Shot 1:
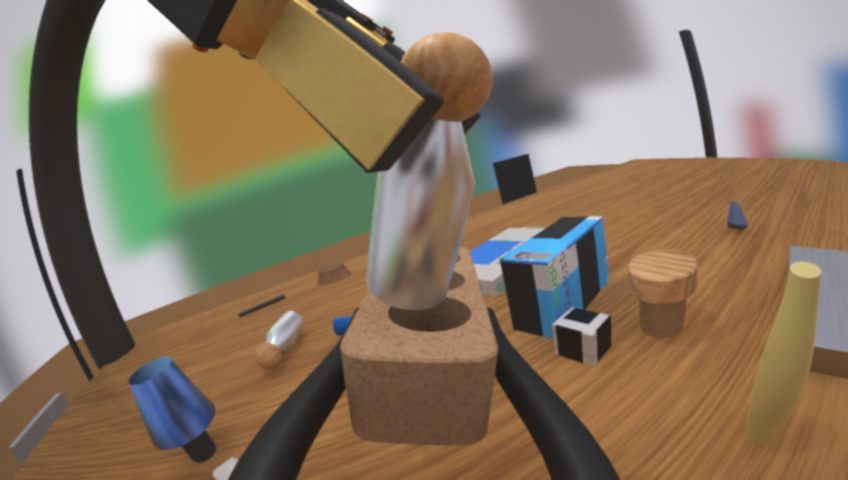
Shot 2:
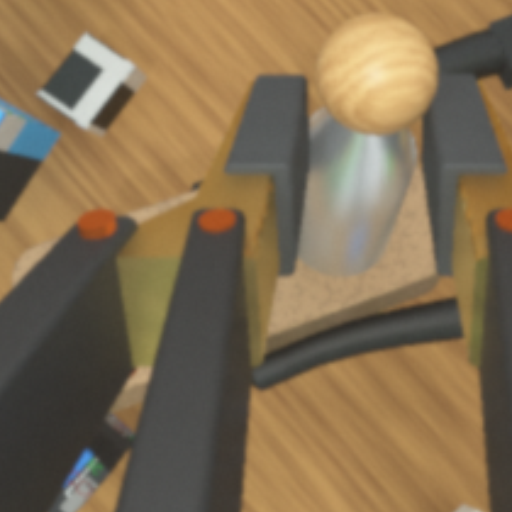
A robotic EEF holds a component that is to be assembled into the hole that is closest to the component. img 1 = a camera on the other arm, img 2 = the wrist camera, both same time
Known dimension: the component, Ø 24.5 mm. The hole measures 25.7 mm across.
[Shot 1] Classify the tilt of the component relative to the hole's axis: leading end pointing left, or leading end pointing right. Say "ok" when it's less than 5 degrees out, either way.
Left
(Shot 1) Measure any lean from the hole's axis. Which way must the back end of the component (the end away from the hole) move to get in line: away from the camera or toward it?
Away from the camera
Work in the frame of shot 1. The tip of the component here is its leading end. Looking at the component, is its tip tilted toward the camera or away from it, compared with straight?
away
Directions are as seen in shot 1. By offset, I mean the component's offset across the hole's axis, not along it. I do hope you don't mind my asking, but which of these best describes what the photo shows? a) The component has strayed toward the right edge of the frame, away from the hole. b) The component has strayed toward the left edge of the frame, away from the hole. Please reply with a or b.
b
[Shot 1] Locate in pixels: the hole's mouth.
(429, 311)
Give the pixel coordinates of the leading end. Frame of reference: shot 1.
(406, 284)
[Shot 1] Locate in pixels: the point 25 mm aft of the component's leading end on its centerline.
(421, 206)
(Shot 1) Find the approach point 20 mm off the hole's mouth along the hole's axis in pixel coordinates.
(430, 248)
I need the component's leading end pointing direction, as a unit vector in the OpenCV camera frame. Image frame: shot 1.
[-0.17, 0.87, 0.47]
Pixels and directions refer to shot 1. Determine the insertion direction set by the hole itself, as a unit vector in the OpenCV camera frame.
[0.00, 0.97, 0.24]
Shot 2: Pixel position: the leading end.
(338, 229)
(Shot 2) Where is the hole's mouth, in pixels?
(327, 215)
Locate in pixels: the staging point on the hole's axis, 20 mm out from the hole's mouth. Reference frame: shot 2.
(321, 193)
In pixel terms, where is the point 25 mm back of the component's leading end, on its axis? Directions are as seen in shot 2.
(352, 173)
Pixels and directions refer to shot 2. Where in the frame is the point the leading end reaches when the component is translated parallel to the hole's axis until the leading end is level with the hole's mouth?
(340, 238)
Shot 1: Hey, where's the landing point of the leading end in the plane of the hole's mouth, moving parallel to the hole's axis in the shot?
(407, 312)
